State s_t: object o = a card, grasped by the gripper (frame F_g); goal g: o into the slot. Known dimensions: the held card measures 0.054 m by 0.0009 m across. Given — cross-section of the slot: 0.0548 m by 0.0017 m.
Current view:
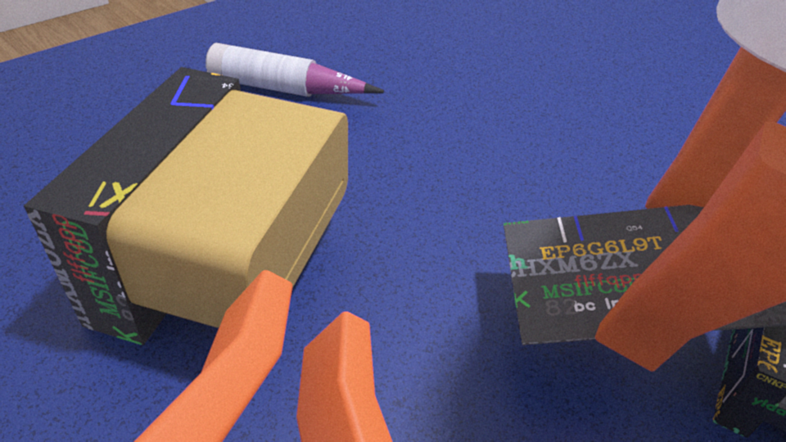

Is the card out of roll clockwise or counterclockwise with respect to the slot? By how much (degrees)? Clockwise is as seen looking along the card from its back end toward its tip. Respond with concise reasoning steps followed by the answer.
Across its tip, its midline runs from (503, 226) to (521, 340)
Matched to the slot, that would run from (503, 226) to (521, 340)
So it's rolled about 0°
So: 0°

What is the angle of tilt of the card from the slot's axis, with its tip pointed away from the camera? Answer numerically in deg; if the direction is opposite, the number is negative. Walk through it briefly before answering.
If it were straight, the card would be seen about 91° from end-on
It's seen about 93° from end-on
Its back end leans 93 - 91 = 2° away from the camera, so its tip points toward the camera
So: -2

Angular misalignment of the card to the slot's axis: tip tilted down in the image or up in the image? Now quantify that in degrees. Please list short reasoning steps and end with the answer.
Tip at (511, 278)
30 mm back along its center line: (604, 269)
If it were straight, that would be at (603, 301)
The difference has a component of 30.6 px up in the image
At about 3.08 px/mm, that's 30.6 / 3.08 = 9.9 mm
Its back end leans asin(9.9 / 30) = 19° that way, so its tip points down in the image
So: Down, 19°
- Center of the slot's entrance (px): (317, 225)
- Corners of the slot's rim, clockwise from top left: (342, 178), (342, 181), (286, 279), (286, 276)
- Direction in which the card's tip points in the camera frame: [-0.99, 0.10, 0.13]
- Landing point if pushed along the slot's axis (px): (313, 228)
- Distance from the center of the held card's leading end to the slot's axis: 3.1 mm
